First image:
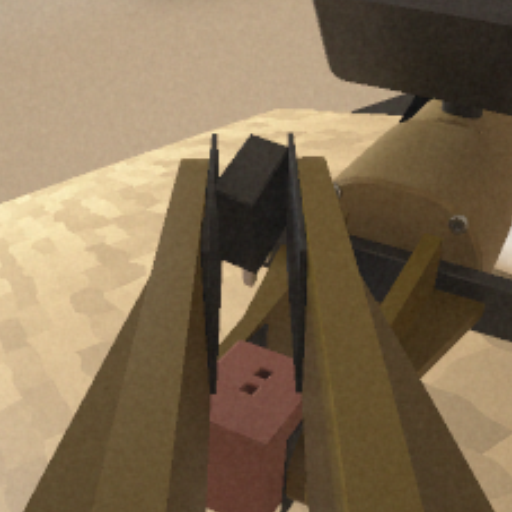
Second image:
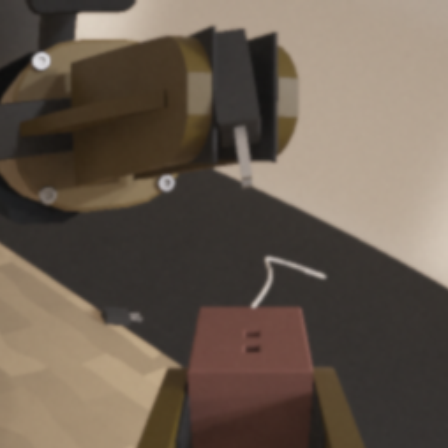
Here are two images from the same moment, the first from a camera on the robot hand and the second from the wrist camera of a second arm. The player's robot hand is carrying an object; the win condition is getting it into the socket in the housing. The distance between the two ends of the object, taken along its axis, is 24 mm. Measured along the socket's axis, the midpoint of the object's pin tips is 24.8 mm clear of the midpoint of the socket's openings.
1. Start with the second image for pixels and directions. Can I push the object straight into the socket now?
Not yet. Swing the object's rear end 8° to the right and 25° toward the viewer, pivoting on its leading end. Shift the object 1 mm to the right and 4 mm toward the viewer. Then slide it straight in.
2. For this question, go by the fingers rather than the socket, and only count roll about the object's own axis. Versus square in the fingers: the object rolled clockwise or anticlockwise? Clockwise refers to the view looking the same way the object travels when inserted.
clockwise
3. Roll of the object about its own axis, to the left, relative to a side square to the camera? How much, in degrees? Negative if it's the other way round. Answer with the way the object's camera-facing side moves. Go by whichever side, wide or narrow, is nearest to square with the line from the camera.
-1
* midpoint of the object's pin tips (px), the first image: (257, 269)
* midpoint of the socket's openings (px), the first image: (257, 380)
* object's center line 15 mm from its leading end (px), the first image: (253, 209)
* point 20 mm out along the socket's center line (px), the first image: (263, 284)
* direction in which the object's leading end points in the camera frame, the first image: [0.05, 0.62, 0.78]
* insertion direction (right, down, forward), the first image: [-0.04, 0.90, 0.43]
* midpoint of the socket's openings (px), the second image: (252, 340)
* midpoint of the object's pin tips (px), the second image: (247, 182)
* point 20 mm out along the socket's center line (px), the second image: (252, 218)
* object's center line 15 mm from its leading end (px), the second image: (233, 93)
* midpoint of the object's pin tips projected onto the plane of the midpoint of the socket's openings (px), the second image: (247, 330)
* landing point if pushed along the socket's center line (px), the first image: (250, 393)
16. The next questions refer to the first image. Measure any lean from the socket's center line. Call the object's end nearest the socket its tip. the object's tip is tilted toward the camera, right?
no
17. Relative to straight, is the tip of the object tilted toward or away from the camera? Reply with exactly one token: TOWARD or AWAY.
AWAY
